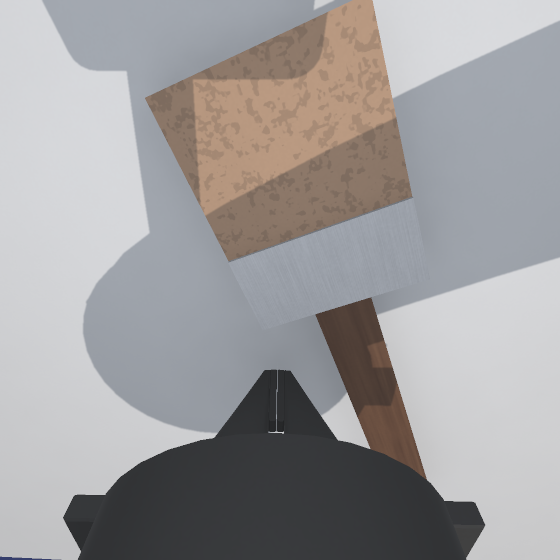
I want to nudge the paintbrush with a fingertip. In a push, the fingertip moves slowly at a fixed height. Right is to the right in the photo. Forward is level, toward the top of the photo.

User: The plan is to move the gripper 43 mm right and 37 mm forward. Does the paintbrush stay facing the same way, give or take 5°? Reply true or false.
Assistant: false

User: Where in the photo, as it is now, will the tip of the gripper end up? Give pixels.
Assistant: (407, 291)

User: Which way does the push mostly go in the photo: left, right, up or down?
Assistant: right

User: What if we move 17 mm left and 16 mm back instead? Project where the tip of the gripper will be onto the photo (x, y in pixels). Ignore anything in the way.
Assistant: (234, 403)

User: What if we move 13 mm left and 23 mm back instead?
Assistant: (245, 416)
